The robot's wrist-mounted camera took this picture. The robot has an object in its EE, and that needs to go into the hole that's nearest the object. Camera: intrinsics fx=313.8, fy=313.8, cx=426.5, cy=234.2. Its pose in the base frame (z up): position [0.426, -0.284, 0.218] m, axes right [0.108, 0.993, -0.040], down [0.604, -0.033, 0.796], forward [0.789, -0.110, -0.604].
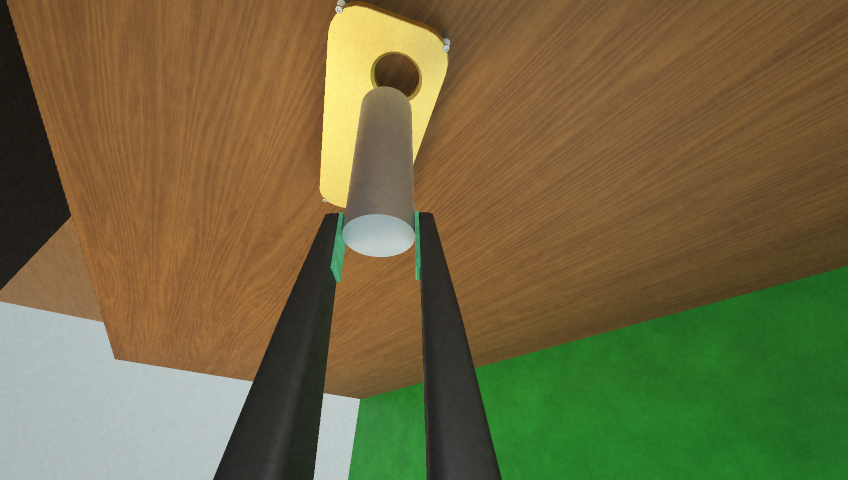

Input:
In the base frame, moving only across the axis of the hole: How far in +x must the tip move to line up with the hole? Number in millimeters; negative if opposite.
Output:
0.0
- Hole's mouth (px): (396, 79)
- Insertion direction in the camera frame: [0.04, -0.80, 0.60]

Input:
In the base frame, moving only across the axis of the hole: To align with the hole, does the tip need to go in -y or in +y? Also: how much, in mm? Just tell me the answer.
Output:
+y, 2.1 mm

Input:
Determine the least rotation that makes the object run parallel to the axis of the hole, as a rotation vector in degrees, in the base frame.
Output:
[5, -1, 0]

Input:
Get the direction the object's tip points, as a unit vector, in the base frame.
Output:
[-0.02, -0.08, -1.00]
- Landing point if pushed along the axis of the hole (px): (393, 79)
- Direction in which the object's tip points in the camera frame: [-0.04, -0.80, 0.60]
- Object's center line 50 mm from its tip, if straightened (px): (373, 170)
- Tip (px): (386, 111)

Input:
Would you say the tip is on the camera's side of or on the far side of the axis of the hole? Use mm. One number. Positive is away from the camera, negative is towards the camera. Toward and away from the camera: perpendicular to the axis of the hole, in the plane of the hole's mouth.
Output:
0.8
